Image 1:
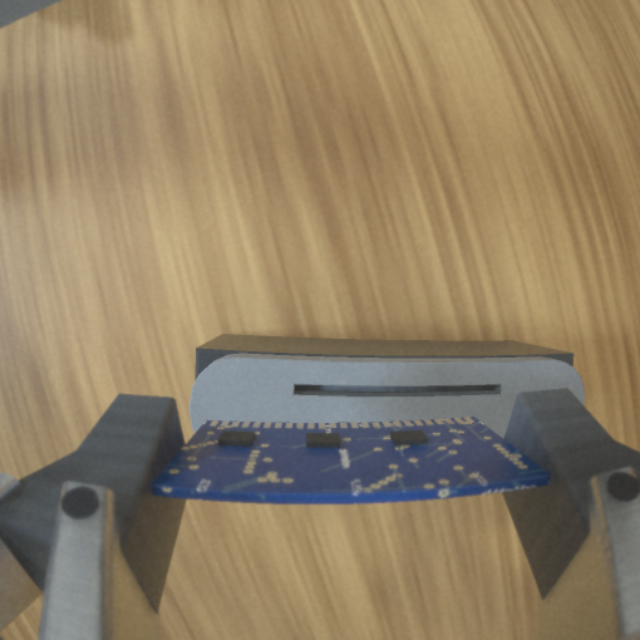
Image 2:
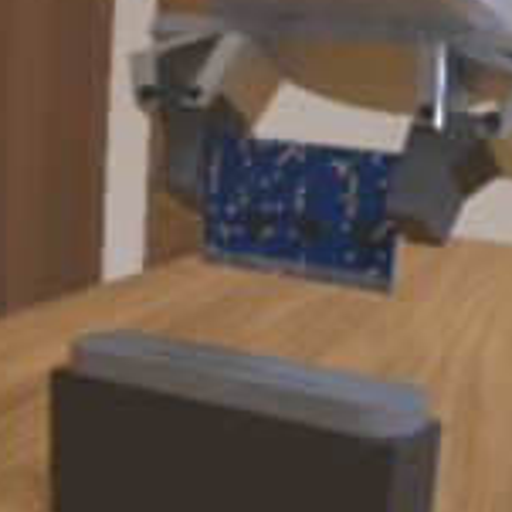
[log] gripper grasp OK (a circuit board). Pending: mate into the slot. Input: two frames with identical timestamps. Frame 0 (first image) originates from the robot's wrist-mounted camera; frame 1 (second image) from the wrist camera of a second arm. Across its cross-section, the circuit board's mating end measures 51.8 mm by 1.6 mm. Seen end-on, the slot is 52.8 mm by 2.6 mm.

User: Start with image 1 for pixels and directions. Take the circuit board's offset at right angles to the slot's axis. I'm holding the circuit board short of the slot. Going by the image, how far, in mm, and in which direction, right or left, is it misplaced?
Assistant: 17 mm, left
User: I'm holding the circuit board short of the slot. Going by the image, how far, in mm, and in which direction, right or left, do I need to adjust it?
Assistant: 17 mm, right
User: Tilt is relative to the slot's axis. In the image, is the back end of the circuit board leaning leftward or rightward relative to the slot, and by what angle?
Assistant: Leftward, 2°
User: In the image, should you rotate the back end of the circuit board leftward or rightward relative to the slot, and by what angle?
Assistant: Rightward, 2°
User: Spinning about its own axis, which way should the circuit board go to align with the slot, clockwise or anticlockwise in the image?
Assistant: It should go clockwise.
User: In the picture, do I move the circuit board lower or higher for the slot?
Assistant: Move it higher in the picture.
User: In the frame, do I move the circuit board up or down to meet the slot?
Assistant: up
